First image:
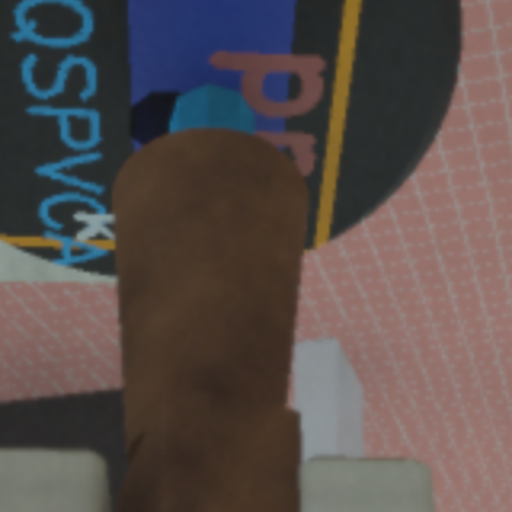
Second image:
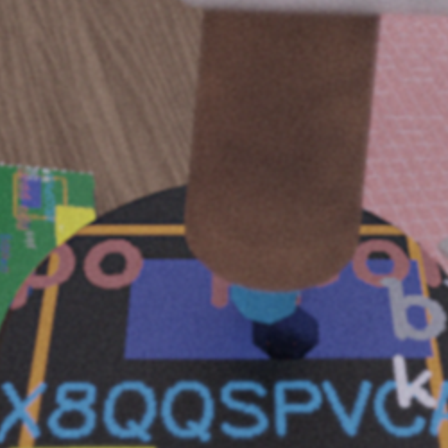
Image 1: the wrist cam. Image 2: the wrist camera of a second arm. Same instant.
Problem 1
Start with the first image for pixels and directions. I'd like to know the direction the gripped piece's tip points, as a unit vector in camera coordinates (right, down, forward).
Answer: [0.00, -0.85, 0.52]
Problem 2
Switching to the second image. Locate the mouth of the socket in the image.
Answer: (285, 332)
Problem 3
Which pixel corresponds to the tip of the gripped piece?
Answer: (265, 297)
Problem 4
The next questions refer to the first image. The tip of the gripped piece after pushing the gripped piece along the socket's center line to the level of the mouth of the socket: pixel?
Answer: (213, 107)
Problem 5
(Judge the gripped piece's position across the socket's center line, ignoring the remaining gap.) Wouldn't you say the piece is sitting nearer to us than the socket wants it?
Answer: Yes
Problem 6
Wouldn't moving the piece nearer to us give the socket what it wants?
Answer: No
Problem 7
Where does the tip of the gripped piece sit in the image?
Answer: (212, 116)
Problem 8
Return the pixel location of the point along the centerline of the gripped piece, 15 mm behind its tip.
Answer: (208, 286)
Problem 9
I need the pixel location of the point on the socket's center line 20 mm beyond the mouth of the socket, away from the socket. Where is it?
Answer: (153, 348)
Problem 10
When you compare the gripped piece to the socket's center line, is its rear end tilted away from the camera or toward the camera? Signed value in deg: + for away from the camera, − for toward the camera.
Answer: 2
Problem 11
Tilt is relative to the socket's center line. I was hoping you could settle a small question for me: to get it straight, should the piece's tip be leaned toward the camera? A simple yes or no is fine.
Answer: No
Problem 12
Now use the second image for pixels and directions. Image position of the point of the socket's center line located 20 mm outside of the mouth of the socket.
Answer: (303, 128)
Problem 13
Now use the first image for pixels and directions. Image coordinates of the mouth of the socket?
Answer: (170, 124)
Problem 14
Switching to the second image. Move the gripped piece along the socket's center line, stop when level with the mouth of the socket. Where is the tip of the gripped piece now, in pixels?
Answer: (264, 304)
